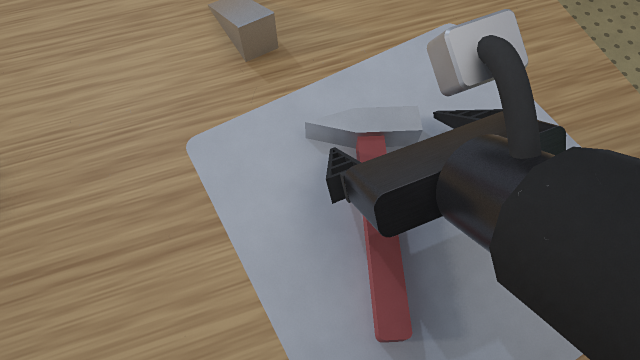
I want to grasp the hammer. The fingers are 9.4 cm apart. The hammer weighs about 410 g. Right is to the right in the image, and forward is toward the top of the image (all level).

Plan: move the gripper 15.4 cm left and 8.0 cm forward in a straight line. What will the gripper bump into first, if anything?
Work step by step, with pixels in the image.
Path of the gripper's tip: [385, 132] to [217, 60]
Height above the table: 1.3 cm to 1.3 cm
After 2.4 cm, a finger hits the hammer at [415, 111].
Answer: The hammer
